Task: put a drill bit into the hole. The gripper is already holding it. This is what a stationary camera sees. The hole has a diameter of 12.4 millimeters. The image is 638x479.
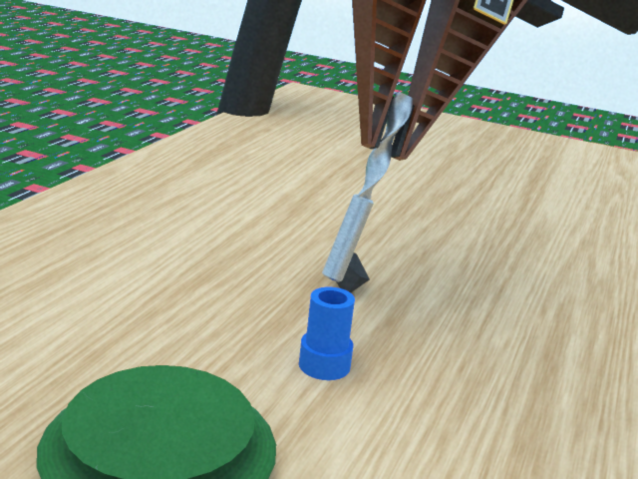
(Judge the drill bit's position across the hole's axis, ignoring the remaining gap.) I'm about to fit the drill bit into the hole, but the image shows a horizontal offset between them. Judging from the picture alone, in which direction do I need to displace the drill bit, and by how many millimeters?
Right, 1.6 mm.
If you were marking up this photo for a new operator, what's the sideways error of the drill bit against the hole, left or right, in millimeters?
Left, 1.6 mm
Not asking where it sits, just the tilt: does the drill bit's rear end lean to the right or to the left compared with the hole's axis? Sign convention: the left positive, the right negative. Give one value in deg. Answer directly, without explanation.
-15
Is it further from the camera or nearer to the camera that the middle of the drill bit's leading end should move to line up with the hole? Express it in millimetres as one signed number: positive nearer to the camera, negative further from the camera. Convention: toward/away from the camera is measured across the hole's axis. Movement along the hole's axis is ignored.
14.4
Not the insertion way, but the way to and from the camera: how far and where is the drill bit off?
14.4 mm too far from the camera
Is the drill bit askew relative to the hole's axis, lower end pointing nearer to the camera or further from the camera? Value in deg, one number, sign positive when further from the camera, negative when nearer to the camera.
-17
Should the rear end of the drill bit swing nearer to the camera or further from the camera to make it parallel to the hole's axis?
Nearer
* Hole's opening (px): [332, 297]
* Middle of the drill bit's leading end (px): [331, 278]
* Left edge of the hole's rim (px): [318, 295]
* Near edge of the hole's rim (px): [331, 304]
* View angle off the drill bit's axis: 81°
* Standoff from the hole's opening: 1.6 mm
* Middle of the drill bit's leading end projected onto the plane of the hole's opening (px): [330, 281]
